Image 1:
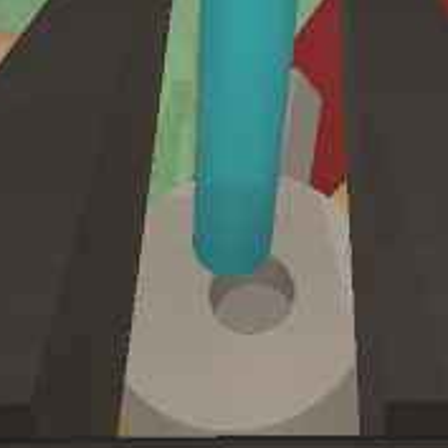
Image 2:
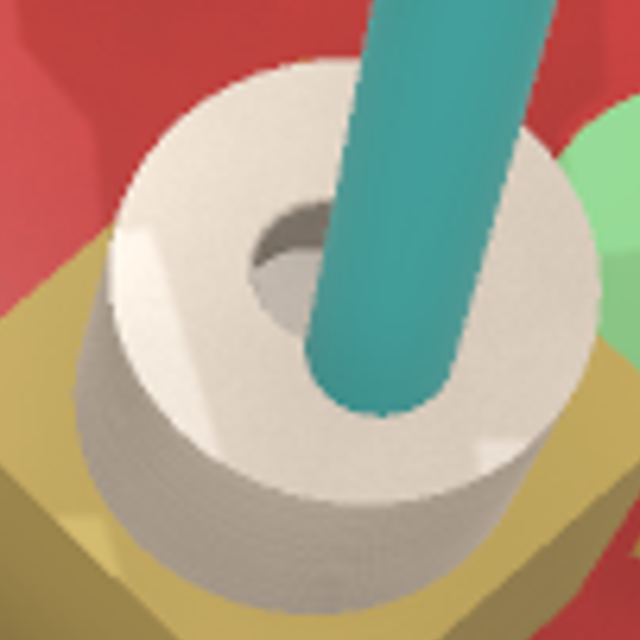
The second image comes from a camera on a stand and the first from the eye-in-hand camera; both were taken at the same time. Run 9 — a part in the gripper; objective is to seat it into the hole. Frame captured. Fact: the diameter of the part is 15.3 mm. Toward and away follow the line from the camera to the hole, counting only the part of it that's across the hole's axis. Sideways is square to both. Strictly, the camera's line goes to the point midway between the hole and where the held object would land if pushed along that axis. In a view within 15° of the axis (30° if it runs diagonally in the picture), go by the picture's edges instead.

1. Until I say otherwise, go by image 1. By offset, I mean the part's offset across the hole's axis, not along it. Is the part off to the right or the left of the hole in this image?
The left

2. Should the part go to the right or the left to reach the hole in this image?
The right

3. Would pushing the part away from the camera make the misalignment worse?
Yes
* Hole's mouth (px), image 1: (251, 289)
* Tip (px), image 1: (232, 240)
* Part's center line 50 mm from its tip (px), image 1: (245, 57)
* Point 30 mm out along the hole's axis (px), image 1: (245, 187)
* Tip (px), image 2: (380, 348)
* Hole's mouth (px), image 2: (329, 269)
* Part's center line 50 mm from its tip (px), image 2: (434, 121)
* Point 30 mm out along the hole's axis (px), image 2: (384, 132)
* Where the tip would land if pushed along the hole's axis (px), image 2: (378, 351)
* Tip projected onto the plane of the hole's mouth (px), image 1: (232, 243)
